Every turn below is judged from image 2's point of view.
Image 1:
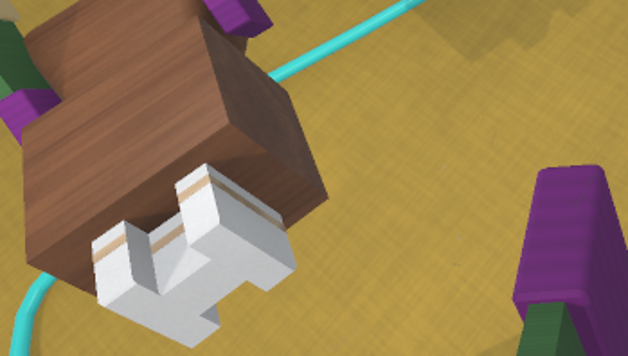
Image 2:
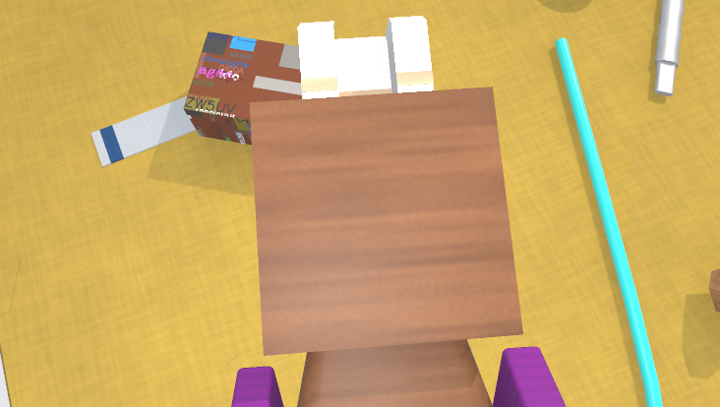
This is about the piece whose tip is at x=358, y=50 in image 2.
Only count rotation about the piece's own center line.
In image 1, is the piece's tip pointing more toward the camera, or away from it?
Toward
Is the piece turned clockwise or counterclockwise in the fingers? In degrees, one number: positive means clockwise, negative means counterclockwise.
3
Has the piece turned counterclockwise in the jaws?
No
